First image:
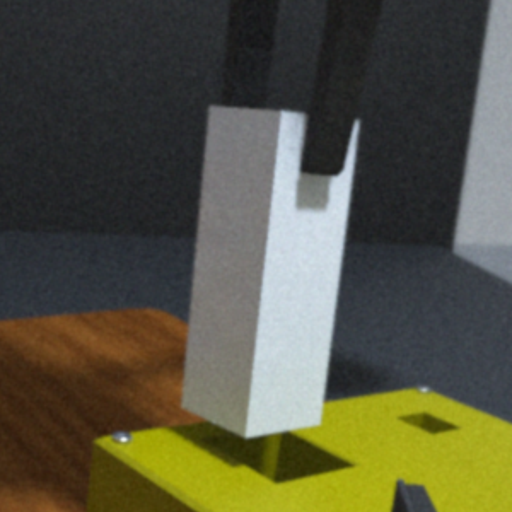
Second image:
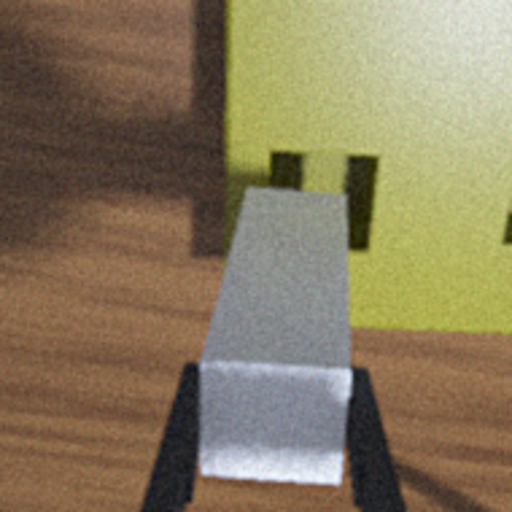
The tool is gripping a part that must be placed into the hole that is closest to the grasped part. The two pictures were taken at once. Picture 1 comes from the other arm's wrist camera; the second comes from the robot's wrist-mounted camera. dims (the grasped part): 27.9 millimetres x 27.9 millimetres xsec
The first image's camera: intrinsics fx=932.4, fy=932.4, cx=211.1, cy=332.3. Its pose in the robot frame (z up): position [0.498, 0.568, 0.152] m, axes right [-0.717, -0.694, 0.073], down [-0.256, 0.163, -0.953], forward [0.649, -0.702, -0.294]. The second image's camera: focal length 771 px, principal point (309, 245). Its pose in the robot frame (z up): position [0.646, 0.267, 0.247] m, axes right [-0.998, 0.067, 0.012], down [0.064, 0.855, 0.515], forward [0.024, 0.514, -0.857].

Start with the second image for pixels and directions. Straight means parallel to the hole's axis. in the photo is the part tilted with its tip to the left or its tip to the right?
right
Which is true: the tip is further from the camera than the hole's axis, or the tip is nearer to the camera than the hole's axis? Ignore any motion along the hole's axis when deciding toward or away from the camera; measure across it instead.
further
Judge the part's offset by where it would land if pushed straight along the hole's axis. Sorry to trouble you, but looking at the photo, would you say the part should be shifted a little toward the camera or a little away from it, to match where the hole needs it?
toward
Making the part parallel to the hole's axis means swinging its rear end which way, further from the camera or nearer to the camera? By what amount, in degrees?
0°
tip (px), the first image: (250, 415)
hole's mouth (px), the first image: (279, 451)
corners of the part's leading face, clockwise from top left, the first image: (181, 407), (254, 396), (319, 424), (245, 437)
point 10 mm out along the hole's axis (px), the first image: (285, 418)
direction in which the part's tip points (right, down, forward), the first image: [-0.10, 0.97, 0.21]
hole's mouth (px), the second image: (320, 203)
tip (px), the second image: (294, 235)
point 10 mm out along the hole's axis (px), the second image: (321, 217)
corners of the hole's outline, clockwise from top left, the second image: (270, 151), (378, 156), (368, 252), (266, 248)
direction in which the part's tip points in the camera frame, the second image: [0.03, -0.45, 0.89]
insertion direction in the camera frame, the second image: [-0.02, -0.45, 0.89]
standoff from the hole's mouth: 0.90 cm
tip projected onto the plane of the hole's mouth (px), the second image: (294, 222)
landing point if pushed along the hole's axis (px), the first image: (245, 445)
